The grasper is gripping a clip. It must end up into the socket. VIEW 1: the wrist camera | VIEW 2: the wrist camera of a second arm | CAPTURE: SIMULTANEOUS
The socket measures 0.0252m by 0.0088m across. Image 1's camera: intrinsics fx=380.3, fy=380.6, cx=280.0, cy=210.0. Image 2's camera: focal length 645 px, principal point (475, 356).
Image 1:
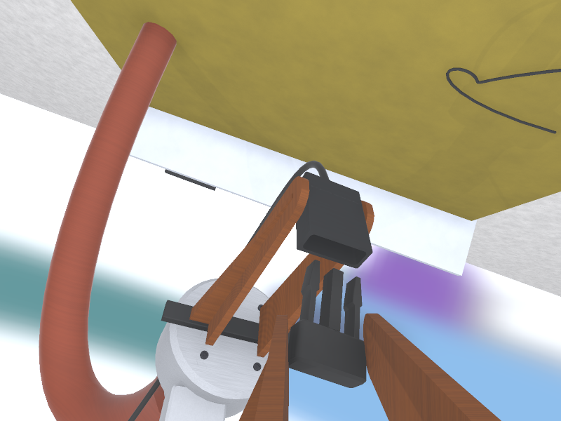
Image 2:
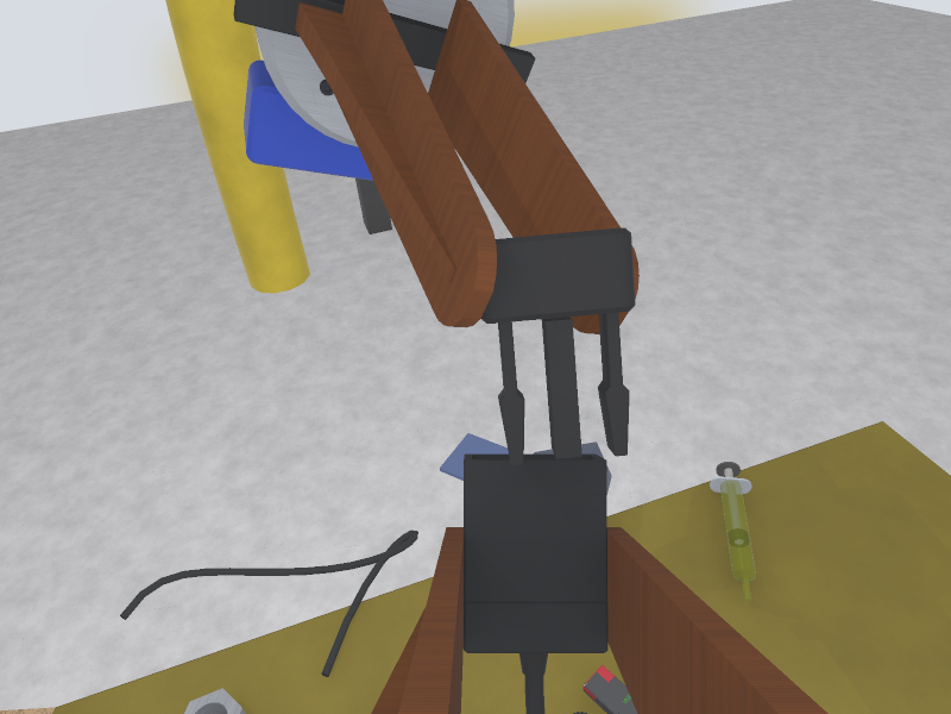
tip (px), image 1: (333, 273)
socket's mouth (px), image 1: (334, 250)
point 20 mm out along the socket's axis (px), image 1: (340, 292)
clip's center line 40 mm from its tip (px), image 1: (325, 371)
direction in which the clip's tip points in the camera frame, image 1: [0.16, -0.74, 0.66]
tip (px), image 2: (566, 454)
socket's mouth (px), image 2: (532, 457)
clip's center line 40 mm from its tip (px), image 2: (550, 241)
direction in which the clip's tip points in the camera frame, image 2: [0.09, 0.99, 0.12]
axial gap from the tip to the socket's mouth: 1.7 mm
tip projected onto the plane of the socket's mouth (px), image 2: (566, 463)
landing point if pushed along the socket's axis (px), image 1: (333, 269)

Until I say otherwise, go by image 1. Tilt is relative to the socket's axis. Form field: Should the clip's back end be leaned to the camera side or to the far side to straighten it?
The back end should be leaned 5° to the camera side.

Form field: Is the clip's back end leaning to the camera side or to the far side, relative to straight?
The back end leans 5° to the far side.

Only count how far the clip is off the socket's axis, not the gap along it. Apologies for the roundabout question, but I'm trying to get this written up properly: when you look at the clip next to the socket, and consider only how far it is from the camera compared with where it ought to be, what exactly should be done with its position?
Move it closer to the camera

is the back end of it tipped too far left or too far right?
left

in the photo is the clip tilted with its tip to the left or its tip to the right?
right

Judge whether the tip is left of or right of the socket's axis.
left

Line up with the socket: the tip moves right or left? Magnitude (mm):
right, 1.6 mm

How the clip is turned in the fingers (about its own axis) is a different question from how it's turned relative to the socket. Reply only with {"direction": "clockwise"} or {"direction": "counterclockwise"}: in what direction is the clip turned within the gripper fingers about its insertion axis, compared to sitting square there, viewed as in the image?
{"direction": "clockwise"}

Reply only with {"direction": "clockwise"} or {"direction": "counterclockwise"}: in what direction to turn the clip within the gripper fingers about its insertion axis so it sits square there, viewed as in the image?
{"direction": "counterclockwise"}

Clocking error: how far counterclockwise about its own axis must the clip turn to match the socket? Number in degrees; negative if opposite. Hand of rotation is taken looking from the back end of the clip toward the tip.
+1

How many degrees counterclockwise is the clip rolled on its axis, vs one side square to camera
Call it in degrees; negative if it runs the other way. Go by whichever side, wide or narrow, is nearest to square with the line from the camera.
-29

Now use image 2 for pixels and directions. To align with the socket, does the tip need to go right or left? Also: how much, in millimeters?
left, 6.6 mm
